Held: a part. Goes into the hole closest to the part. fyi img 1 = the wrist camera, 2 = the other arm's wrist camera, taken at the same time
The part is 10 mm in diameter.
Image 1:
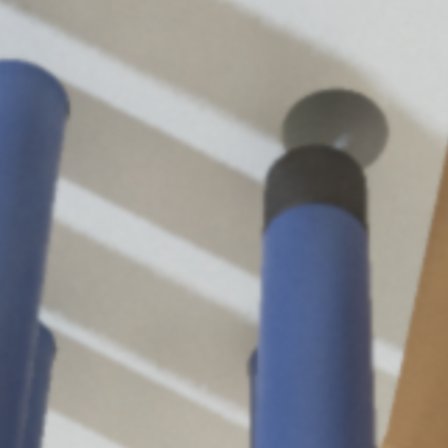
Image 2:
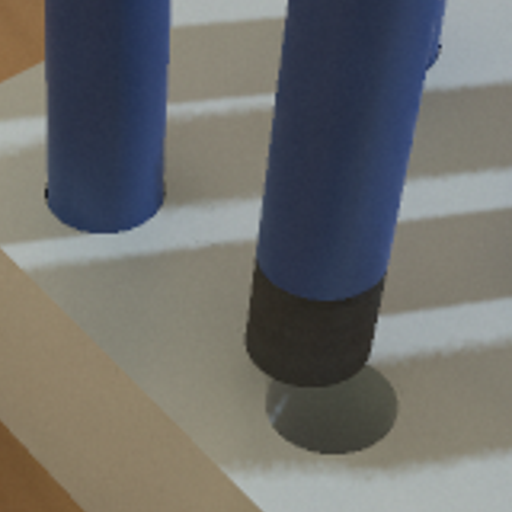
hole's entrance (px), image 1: x=334, y=133
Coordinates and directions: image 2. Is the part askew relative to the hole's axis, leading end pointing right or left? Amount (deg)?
left, 1.3°
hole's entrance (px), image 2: x=331, y=404
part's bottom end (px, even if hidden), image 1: x=315, y=180
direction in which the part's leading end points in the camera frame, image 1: [0.00, -0.61, 0.79]
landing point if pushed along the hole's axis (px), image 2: x=305, y=361
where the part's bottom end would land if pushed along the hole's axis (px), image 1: x=315, y=172
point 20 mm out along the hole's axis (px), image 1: x=343, y=264
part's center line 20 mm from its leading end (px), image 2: x=338, y=156
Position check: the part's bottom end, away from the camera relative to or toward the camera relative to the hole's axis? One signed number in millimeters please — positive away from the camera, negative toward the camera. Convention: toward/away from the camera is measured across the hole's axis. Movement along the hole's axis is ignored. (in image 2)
4.3
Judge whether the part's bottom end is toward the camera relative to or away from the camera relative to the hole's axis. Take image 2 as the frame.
away
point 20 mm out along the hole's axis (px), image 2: x=358, y=218
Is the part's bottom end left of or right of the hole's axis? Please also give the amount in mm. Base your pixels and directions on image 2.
left, 2.5 mm
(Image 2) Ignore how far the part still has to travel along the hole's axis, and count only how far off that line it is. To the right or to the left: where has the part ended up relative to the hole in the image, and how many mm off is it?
To the left, 2.5 mm
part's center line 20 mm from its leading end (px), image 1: x=315, y=313
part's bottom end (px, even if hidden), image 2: x=306, y=350
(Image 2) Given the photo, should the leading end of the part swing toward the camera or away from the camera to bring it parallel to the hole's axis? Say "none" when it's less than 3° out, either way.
none
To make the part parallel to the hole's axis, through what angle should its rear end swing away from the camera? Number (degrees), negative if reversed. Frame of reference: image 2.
-1.3
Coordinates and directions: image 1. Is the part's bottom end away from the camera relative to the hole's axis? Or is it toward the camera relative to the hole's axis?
away
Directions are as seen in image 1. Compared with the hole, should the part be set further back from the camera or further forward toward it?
Further forward
